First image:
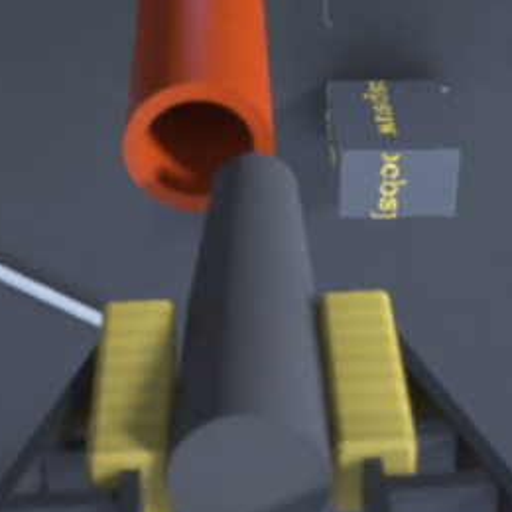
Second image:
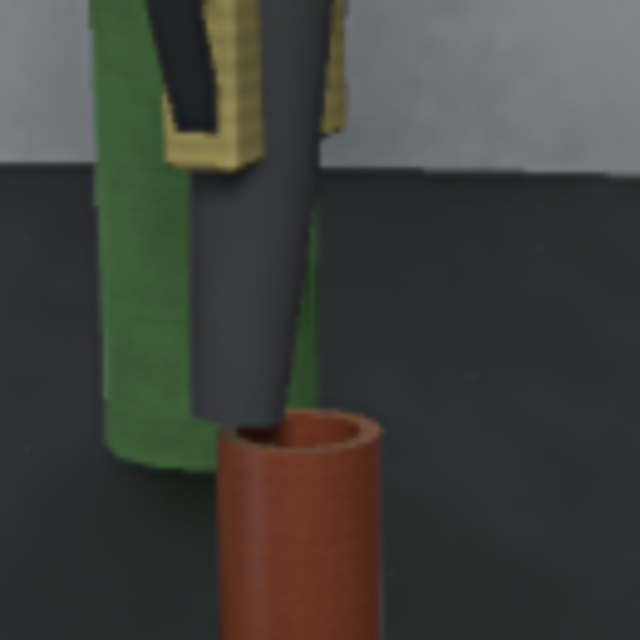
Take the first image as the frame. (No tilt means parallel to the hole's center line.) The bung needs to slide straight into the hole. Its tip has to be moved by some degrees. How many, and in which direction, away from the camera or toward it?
5 degrees, toward the camera.
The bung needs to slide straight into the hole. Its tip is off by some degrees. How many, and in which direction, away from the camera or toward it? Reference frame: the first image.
5 degrees, away from the camera.
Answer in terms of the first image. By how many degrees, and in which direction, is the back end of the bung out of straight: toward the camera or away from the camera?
5°, toward the camera
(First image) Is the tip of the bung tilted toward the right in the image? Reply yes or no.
yes
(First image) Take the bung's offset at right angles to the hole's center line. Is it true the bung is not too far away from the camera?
No
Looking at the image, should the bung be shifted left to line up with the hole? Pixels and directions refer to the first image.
Yes
